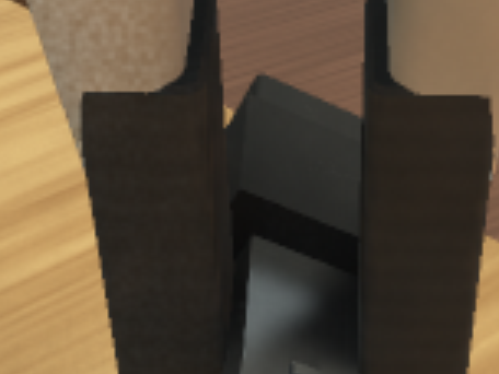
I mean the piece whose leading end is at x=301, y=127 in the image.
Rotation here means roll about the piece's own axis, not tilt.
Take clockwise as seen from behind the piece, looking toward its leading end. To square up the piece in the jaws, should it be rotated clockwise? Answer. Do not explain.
No
